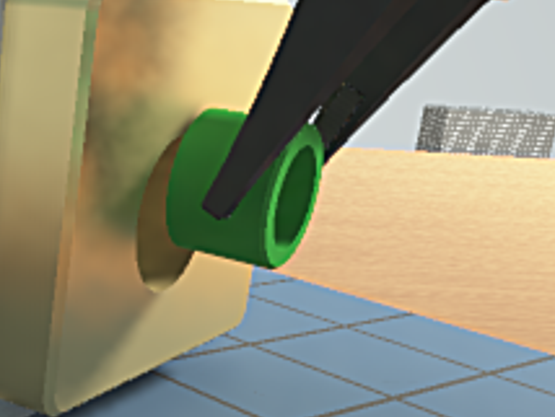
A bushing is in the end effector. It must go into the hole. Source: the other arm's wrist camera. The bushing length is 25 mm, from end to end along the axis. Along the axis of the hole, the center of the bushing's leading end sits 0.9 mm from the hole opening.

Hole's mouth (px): [174, 213]
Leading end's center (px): [199, 178]
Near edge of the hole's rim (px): [139, 208]
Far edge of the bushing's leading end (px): [224, 184]
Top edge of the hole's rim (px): [191, 134]
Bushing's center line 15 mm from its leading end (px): [254, 189]
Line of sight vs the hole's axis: 66°
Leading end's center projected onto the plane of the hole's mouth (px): [195, 178]
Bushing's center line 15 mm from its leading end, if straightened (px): [254, 187]
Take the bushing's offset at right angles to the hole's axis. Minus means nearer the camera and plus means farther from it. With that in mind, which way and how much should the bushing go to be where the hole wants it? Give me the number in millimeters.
-8.4 mm
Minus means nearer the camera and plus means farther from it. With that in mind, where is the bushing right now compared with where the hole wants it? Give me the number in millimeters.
+8.4 mm
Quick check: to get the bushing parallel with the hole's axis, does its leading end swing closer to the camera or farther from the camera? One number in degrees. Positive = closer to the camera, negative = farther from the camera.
-1
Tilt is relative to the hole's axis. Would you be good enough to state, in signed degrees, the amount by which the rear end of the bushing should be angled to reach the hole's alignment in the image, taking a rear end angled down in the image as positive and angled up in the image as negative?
-2°
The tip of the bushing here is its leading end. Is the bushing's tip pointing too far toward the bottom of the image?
No
